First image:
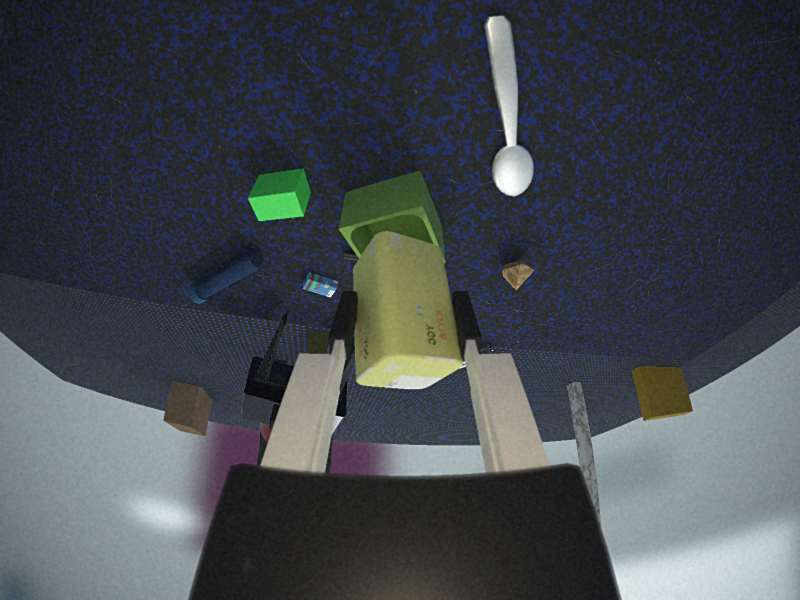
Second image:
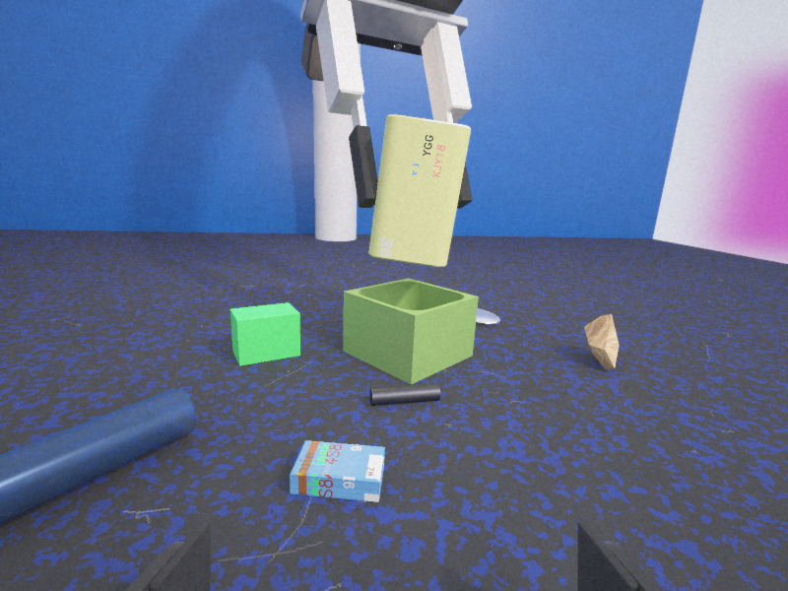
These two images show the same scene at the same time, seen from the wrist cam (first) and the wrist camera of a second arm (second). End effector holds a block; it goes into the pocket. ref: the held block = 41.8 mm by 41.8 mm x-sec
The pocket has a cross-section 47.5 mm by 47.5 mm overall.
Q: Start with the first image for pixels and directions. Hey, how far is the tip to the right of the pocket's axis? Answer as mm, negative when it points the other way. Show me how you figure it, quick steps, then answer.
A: Tip at (396, 260), pocket at (394, 246)
Gap along the axis ≈ 19.5 mm
Pushed straight in, it lands at (397, 236)
Its miss has a component of 1.9 px to the right
Scale that way ≈ 1.6 px/mm
Offset = 1.9 / 1.6 = 1.2 mm
=> +1.2
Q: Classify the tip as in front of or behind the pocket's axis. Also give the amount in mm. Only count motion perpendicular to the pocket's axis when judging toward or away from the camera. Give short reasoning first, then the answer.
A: The first image: tip at (396, 260), pocket at (394, 246)
The second image: tip at (407, 256), pocket at (411, 294)
Let g be the gap along the axis, d the offset away from the first image's camera, and s the offset to the right in the first image
s ≈ 1.2 mm
In the first image it looks 7.9 mm out along the axis: 0.73 g + 0.68 d = 7.9
In the second image it looks 21.1 mm out along the axis: 0.96 g - 0.24 d + 0.12 s = 21.1
Solving: g = 19.5 mm, d = -9.3 mm
=> in front, 9.3 mm
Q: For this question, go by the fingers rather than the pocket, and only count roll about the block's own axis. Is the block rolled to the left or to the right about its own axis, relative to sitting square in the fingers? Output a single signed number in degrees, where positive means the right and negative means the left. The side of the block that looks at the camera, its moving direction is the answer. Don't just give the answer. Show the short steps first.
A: Across its tip, its midline runs from (364, 251) to (425, 268)
Square in the fingers, that would run from (361, 262) to (431, 257)
So it's rolled about 29° to the right
=> +29
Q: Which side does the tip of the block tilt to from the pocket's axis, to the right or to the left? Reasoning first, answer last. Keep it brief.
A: Tip at (396, 260)
50 mm back along its center line: (404, 338)
If it were straight, that would be at (395, 337)
The difference has a component of 9.7 px to the right
At about 2.01 px/mm, that's 9.7 / 2.01 = 4.8 mm
Its back end leans asin(4.8 / 50) = 6° that way, so its tip points to the left
=> left
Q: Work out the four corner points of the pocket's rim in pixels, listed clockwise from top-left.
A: (344, 230), (419, 210), (440, 261), (375, 275)
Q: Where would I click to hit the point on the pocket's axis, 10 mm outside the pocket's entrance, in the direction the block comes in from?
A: (394, 258)
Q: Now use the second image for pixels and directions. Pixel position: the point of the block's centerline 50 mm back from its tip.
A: (421, 164)
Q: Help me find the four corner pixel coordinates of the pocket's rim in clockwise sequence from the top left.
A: (350, 291), (408, 279), (471, 296), (414, 313)
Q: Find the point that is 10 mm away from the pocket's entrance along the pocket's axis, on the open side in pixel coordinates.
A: (412, 276)
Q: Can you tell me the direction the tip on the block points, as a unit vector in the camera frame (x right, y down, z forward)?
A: [-0.14, 0.96, 0.26]
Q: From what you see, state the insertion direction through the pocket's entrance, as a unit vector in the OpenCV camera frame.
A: [-0.04, 0.96, 0.27]
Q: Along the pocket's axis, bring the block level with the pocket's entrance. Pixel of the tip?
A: (405, 289)
